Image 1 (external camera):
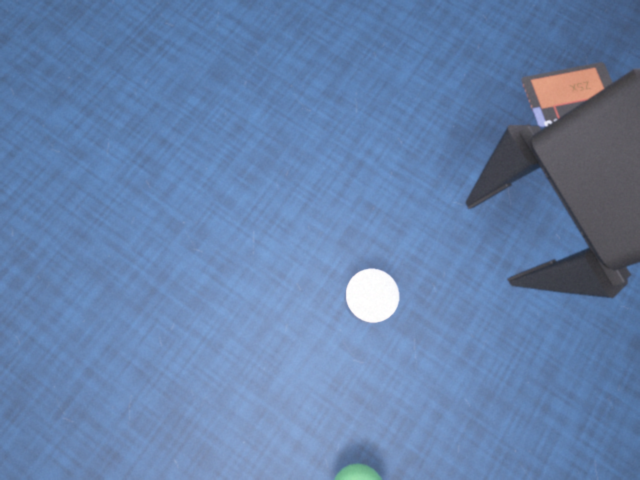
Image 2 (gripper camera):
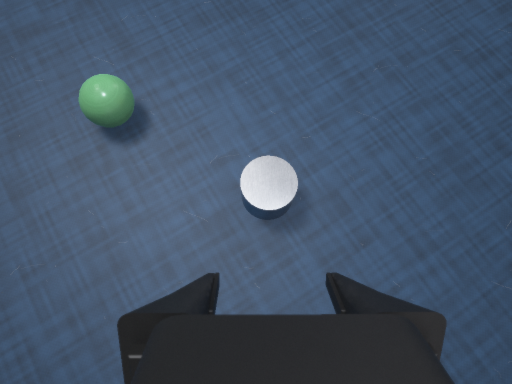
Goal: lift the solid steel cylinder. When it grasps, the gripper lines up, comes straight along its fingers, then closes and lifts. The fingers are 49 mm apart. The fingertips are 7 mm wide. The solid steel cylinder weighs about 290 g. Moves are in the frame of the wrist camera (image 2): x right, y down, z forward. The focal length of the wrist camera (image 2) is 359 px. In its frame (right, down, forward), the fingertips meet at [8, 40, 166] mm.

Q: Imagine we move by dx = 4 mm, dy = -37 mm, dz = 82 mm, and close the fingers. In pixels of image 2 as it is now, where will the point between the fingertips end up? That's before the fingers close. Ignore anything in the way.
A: [273, 196]

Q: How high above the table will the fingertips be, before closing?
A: 30 mm

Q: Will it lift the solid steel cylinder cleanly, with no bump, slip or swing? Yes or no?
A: No

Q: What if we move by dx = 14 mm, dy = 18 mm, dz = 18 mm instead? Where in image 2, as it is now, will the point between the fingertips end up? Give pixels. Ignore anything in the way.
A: [299, 305]

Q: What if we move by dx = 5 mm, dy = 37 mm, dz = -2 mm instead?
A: [283, 360]

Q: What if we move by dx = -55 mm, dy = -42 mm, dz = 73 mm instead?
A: [184, 188]

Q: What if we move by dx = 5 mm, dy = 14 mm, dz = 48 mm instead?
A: [276, 281]

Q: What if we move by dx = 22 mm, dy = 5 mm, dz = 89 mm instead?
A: [297, 255]

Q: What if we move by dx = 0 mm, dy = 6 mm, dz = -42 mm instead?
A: [278, 324]

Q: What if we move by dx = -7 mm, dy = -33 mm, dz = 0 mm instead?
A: [256, 207]
